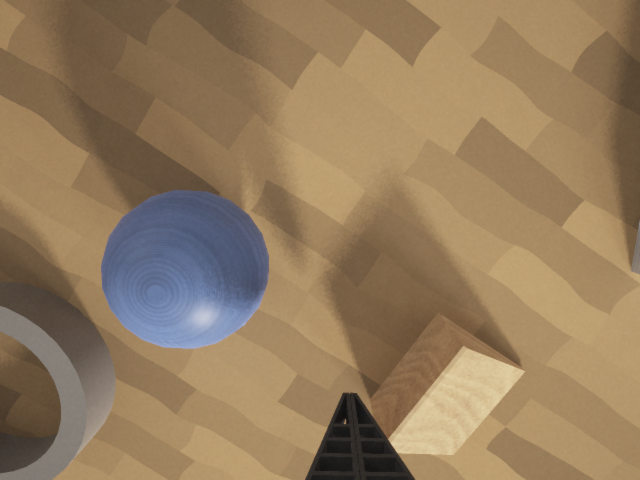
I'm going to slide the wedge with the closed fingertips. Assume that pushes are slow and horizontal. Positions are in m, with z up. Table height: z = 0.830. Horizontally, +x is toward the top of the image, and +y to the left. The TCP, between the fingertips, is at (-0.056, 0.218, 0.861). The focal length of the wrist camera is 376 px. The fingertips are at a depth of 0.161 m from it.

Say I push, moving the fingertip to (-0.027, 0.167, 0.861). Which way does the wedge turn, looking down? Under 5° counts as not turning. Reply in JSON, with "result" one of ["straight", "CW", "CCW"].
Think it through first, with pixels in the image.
The push goes from (349, 404) to (474, 341).
In the image, it goes mostly right.
The center of mass is at (440, 390). Projected to the push's height, it's at (453, 416).
The push's line passes above the center of mass.
Pushing right, above the center of mass, turns it clockwise.
Answer: {"result": "CW"}
